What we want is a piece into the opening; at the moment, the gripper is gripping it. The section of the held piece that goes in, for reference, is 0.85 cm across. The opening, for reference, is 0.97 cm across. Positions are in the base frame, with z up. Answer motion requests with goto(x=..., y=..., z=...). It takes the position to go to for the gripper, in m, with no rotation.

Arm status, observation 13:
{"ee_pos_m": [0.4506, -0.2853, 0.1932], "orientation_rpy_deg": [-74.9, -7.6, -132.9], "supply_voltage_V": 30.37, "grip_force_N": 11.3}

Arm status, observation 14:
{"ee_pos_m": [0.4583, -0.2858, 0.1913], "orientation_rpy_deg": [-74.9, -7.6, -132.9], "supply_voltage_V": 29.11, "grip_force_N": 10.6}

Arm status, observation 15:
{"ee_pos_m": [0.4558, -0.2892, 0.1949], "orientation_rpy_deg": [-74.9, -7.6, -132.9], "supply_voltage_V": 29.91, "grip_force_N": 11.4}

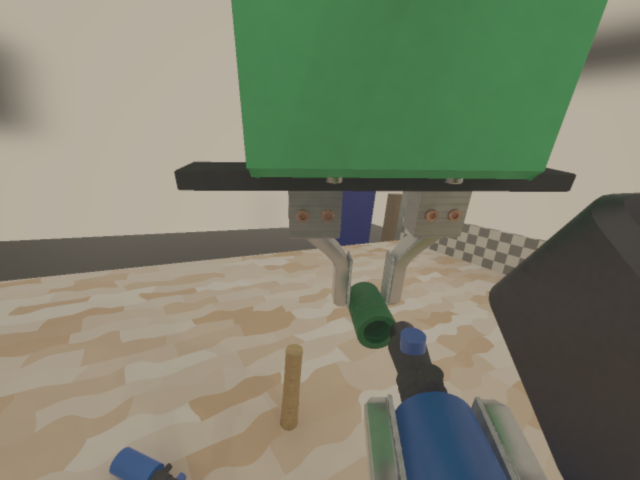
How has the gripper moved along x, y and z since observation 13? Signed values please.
[0.0052, -0.0039, 0.0017]

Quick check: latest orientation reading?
[-74.9, -7.6, -132.9]

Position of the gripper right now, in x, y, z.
[0.4558, -0.2892, 0.1949]
